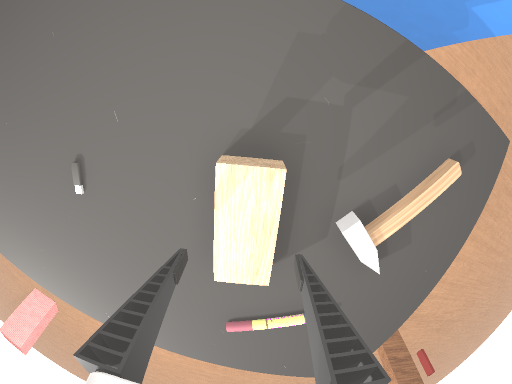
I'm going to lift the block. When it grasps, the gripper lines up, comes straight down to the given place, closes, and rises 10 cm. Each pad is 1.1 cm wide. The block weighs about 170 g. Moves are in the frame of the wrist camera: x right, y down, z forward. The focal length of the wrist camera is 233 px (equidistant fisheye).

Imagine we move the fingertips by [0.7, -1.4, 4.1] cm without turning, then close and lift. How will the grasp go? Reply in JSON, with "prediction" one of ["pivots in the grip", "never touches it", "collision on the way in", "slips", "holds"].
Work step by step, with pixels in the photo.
Open fingertips: [205, 230] and [294, 234]
Their height above the table: 3.1 cm
Way in: clear.
The fingers overlap it by 0.3 cm from their tips.
Width at the pads: 6.1 cm
Once gripped, the pads press on it head-on.
Weight: about 170 g
Center of mass: [246, 224], 0.2 cm horizontally from the middle of where it's gripped
The pads can hold that.
Answer: {"prediction": "holds"}

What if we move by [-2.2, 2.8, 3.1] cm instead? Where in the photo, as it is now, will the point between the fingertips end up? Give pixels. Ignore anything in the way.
[220, 276]

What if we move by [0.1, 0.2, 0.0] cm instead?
[241, 260]

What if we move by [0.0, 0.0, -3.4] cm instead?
[236, 272]

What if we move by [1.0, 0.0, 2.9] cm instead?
[253, 249]
